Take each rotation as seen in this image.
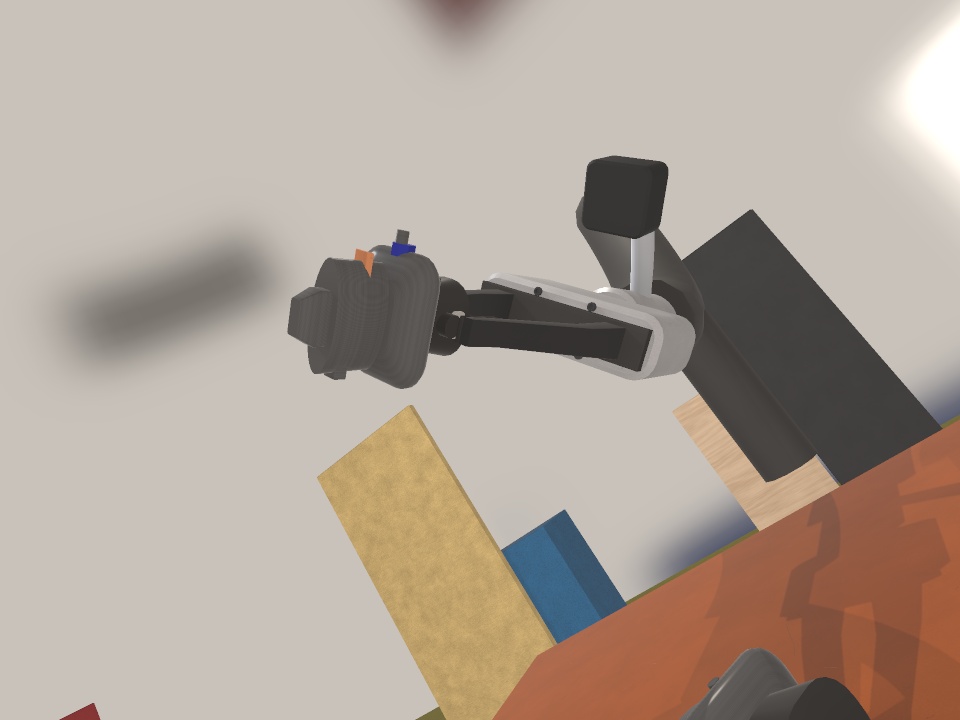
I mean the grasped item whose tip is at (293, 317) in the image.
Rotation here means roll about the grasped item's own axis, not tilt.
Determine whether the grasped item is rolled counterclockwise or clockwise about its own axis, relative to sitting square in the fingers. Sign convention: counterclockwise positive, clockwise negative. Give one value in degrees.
1
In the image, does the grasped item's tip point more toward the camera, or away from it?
Toward
